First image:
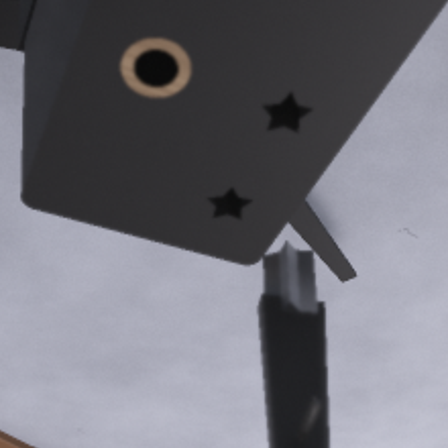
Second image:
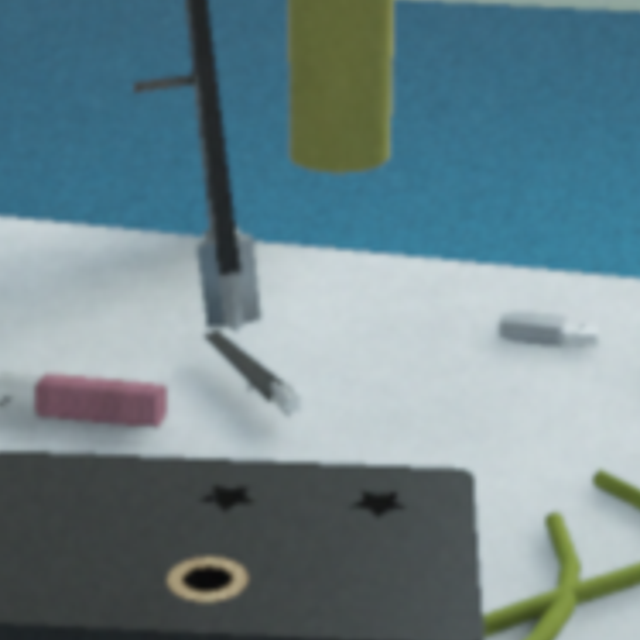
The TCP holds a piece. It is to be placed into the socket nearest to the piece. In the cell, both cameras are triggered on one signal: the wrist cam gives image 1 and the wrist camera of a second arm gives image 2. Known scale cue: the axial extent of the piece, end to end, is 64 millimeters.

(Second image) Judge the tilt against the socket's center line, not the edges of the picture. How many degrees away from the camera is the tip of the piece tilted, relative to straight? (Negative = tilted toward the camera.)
4.4°
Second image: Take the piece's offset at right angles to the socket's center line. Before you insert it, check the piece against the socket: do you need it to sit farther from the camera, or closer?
Farther
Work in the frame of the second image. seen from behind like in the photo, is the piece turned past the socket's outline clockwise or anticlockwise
anticlockwise
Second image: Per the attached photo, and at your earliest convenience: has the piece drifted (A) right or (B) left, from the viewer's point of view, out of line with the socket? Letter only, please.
A
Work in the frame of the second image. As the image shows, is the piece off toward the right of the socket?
Yes
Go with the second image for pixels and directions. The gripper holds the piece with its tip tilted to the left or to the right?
The tip is tilted to the right.
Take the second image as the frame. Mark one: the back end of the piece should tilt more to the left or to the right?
right
